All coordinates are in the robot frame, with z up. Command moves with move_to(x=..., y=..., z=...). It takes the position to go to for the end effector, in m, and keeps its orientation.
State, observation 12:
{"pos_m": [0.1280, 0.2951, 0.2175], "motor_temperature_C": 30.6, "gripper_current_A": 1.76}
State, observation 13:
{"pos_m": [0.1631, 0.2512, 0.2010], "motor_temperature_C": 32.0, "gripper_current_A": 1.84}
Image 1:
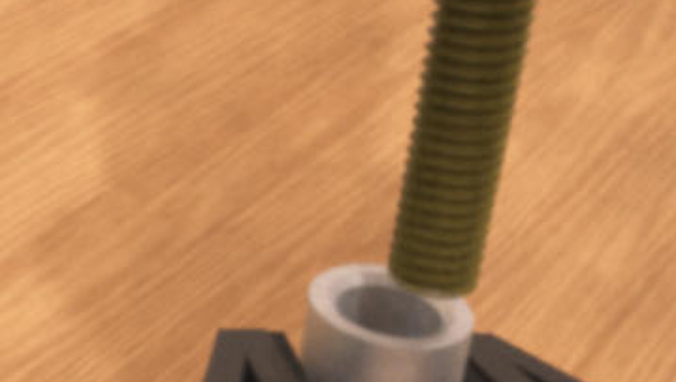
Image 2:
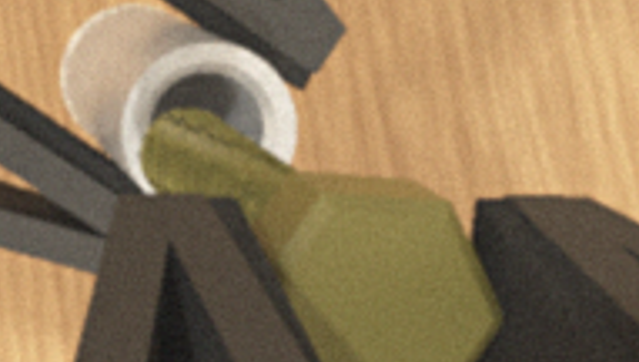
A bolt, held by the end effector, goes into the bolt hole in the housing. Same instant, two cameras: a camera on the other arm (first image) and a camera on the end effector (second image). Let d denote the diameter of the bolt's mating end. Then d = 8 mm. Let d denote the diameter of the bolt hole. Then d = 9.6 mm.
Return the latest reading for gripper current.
1.84 A
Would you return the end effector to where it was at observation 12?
move_to(x=0.1280, y=0.2951, z=0.2175)
